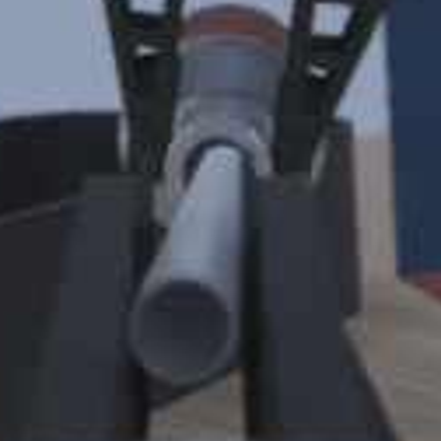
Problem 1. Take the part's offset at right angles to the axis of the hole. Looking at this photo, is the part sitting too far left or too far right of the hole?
It's sitting too far right.
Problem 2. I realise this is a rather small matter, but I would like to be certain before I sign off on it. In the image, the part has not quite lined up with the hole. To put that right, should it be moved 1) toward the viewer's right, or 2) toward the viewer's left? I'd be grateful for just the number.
2
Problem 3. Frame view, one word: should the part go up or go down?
down
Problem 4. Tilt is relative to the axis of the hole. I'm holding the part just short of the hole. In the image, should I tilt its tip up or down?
Up
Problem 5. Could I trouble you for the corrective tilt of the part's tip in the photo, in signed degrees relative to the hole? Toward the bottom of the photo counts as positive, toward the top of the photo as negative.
-6°
